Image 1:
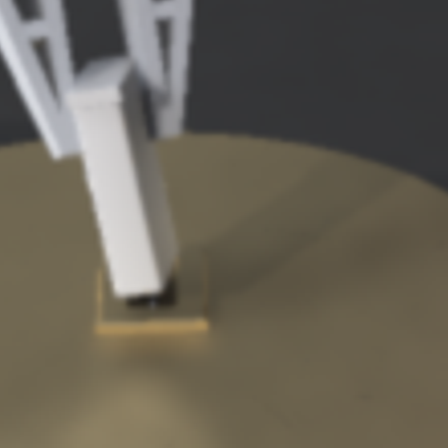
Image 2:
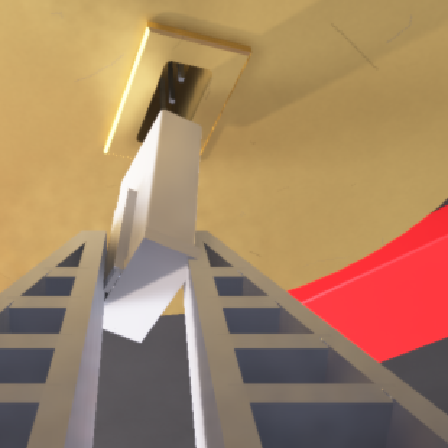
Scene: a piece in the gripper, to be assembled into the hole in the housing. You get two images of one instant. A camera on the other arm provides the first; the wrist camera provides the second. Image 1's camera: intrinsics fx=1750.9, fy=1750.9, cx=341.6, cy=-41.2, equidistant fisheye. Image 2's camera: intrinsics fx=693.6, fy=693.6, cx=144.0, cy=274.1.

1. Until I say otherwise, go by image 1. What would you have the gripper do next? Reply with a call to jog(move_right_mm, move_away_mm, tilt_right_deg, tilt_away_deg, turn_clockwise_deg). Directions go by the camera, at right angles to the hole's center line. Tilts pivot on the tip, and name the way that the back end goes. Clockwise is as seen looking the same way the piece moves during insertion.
jog(0.4, 6.0, 9, -8, -7)
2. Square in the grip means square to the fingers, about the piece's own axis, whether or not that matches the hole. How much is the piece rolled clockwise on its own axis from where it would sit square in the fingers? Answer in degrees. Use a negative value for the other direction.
24
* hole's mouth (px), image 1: (152, 280)
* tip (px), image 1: (148, 273)
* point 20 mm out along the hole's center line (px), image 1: (144, 154)
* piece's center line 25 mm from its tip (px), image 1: (110, 104)
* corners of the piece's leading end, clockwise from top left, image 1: (134, 256), (179, 250), (163, 291), (116, 297)
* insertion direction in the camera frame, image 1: [0.01, 0.95, 0.31]
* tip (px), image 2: (160, 156)
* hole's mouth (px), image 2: (172, 107)
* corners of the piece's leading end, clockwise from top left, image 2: (162, 107), (203, 125), (158, 199), (120, 183)
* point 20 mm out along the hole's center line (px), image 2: (179, 208)
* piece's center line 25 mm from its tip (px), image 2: (145, 268)
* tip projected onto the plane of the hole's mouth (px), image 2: (159, 136)
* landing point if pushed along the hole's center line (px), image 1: (150, 300)
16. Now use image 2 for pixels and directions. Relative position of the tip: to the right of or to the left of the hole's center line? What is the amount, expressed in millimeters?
left, 2 mm
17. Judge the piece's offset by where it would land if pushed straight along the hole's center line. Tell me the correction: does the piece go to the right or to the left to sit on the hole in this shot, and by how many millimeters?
To the right, 2 millimeters
